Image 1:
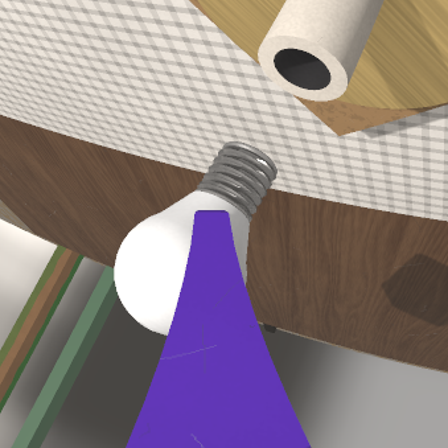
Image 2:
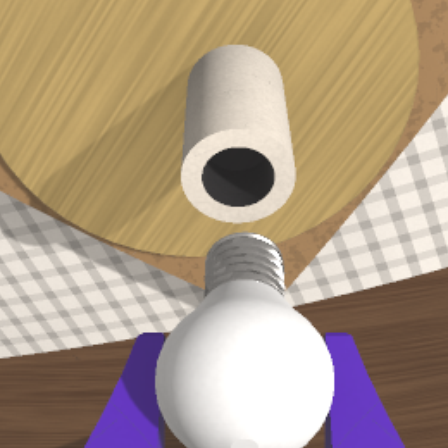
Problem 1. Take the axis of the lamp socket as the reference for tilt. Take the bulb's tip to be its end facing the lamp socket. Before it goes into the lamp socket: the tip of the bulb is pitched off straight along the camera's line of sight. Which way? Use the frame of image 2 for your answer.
Away from the lens

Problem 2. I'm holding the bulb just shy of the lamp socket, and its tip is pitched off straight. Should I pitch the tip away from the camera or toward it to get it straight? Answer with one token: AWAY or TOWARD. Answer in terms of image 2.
TOWARD

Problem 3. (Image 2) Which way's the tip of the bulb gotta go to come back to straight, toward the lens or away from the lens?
Toward

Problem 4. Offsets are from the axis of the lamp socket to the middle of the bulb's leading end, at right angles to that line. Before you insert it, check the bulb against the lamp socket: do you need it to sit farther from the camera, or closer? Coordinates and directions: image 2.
Farther
